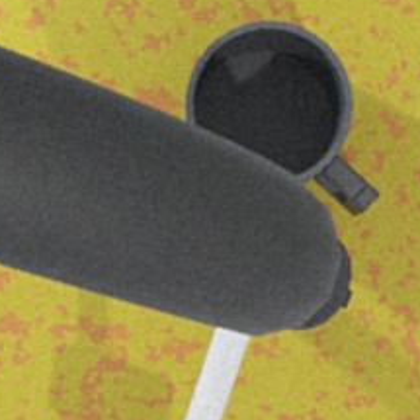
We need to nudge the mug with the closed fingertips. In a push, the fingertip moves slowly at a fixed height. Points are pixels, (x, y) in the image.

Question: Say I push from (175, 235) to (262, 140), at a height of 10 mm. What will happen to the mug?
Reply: It slides along with almost no turn.
